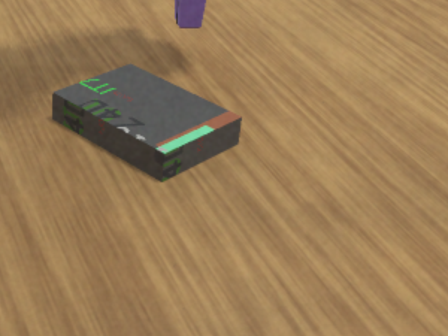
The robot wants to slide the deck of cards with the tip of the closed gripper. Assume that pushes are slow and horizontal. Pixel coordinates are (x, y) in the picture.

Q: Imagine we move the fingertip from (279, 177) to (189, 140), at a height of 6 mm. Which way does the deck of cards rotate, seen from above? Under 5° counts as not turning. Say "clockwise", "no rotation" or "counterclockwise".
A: no rotation
